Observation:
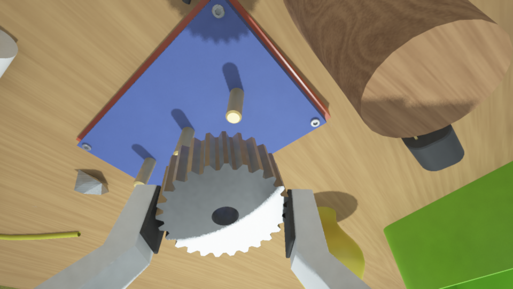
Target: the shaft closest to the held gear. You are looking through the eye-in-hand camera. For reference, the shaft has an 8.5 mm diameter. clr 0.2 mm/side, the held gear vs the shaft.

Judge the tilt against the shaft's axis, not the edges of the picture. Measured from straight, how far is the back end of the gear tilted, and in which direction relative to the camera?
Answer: 11°, toward the camera

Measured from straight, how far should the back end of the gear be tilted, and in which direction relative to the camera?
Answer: 11°, away from the camera

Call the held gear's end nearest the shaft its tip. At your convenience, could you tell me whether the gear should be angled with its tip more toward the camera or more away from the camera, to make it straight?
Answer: Toward

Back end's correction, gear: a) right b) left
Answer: b

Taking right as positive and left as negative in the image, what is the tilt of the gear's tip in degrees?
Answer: -8°

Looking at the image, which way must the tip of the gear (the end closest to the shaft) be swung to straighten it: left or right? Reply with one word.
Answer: right

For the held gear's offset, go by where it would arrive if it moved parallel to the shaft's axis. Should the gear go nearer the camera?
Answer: No

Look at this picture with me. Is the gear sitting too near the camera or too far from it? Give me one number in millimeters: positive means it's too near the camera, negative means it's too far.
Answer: +4 mm
